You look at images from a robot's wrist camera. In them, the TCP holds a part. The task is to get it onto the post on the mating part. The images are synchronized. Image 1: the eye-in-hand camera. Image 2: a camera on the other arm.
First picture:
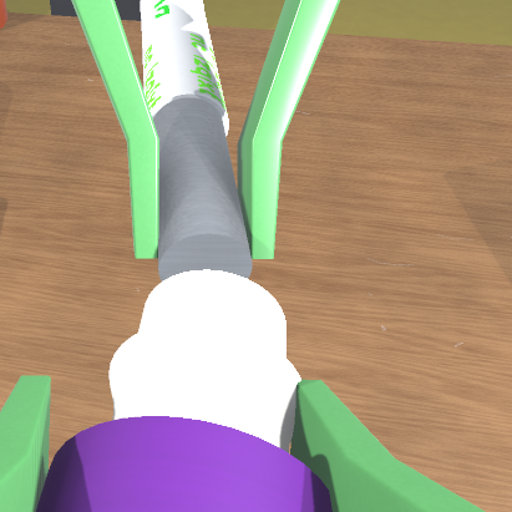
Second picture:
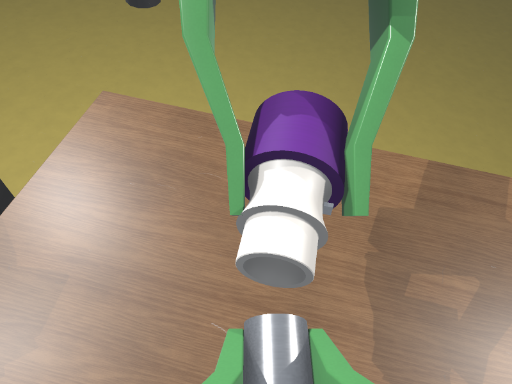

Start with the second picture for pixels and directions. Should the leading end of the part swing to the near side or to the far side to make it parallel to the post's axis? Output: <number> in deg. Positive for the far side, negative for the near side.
-1
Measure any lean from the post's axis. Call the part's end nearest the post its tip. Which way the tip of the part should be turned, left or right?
It should be turned to the right.
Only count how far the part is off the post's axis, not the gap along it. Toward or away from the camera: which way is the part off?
Toward the camera
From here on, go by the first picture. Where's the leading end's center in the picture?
[214, 321]
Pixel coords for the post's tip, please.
[205, 268]
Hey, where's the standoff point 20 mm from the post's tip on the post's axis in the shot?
[214, 341]
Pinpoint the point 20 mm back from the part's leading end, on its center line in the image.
[202, 407]
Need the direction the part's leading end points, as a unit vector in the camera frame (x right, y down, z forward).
[0.18, -0.53, 0.83]
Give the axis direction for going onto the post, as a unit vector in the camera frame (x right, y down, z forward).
[-0.03, -0.57, 0.82]
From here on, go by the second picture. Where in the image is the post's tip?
[275, 323]
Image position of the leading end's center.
[274, 272]
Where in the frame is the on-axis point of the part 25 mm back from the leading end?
[284, 214]
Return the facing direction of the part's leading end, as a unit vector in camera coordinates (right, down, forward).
[-0.20, 0.79, -0.58]
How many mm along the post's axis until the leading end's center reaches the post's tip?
17 mm
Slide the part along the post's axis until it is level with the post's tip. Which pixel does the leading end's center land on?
[276, 321]
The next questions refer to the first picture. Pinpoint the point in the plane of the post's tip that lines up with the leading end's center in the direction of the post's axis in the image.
[205, 260]
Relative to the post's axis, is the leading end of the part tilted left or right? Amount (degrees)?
11 degrees right
